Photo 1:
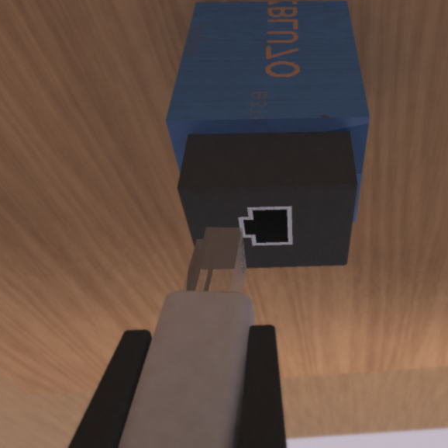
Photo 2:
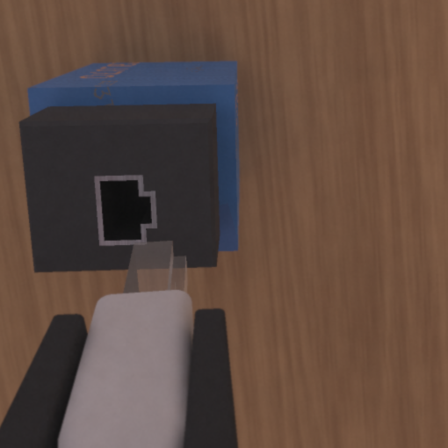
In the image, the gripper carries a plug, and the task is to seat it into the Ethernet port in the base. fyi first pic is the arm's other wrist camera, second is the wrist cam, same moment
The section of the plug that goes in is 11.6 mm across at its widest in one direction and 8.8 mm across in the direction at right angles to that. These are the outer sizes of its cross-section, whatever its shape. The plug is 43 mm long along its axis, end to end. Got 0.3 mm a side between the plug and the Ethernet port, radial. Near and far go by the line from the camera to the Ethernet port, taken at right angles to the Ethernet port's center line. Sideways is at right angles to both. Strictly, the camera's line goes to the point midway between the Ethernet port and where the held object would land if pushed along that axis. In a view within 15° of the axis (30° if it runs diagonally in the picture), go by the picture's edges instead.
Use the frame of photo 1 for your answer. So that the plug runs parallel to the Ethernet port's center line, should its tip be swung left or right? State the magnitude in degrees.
Left, 5°

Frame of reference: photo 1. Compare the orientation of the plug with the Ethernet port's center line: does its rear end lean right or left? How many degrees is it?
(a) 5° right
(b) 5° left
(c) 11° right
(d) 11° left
b

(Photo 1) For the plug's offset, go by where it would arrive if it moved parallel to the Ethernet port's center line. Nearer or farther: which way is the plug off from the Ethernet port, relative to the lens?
Nearer

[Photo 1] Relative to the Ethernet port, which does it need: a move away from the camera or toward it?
away

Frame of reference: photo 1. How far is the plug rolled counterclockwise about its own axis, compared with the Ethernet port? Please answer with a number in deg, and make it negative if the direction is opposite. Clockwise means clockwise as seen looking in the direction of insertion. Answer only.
0

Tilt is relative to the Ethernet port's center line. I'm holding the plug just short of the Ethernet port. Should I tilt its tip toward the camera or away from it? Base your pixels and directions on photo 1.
Toward the camera.

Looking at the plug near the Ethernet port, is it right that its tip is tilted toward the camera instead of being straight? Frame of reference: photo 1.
No

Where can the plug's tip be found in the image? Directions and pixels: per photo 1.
(227, 247)

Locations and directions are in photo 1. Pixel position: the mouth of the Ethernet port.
(271, 226)

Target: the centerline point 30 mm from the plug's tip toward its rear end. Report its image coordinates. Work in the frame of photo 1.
(193, 410)

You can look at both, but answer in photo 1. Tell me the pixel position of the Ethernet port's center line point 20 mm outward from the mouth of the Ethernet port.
(269, 314)

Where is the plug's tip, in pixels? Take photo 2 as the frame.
(155, 268)

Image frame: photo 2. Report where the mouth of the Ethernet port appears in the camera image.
(120, 210)

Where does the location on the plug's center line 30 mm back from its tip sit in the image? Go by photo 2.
(135, 414)

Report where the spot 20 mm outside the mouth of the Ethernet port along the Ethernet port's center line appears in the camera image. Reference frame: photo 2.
(92, 258)

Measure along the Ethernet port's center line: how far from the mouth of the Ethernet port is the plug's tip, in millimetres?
9.8 mm

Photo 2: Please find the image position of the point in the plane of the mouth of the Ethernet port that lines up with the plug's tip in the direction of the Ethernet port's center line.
(163, 244)

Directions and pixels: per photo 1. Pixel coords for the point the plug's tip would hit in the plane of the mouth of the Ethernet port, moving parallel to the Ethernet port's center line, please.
(231, 206)
